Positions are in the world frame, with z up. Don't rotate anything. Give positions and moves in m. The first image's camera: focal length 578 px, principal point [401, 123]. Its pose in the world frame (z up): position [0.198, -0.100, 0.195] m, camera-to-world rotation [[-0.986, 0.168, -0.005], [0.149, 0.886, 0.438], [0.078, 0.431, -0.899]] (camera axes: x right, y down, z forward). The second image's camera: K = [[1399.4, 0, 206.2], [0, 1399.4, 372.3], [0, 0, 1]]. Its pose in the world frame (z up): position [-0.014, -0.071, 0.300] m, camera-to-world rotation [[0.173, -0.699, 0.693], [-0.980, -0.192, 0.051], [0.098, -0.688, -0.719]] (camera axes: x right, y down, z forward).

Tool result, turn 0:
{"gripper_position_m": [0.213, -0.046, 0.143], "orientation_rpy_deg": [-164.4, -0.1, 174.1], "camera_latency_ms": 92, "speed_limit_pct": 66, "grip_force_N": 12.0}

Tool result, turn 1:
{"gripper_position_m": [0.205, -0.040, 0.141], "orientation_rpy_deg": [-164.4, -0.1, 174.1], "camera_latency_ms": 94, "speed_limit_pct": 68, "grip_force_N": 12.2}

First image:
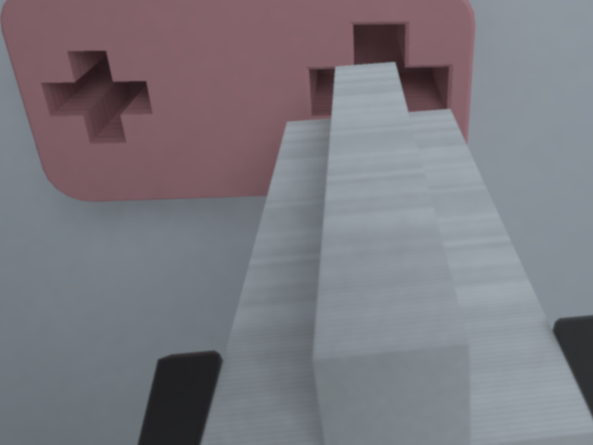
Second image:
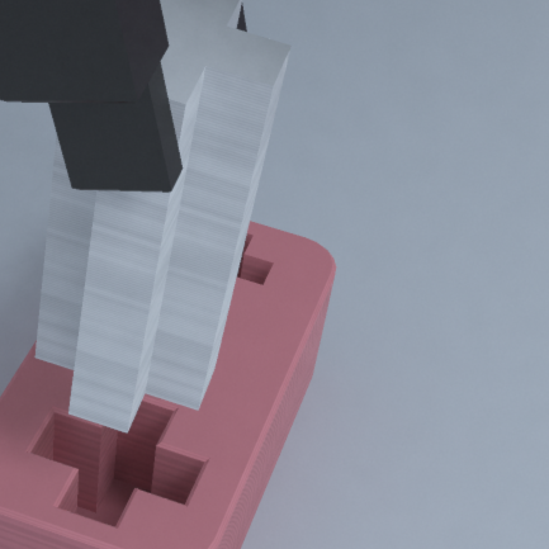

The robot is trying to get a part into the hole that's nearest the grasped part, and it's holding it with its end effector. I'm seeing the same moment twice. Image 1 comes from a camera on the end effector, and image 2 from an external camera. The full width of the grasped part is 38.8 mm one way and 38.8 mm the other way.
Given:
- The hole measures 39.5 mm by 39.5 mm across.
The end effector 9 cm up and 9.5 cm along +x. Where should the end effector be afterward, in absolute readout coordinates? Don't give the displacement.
[0.300, -0.040, 0.231]

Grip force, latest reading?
12.2 N

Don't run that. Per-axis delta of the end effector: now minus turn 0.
[-0.008, 0.006, -0.002]

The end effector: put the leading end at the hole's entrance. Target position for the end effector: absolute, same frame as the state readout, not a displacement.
[0.202, -0.041, 0.113]
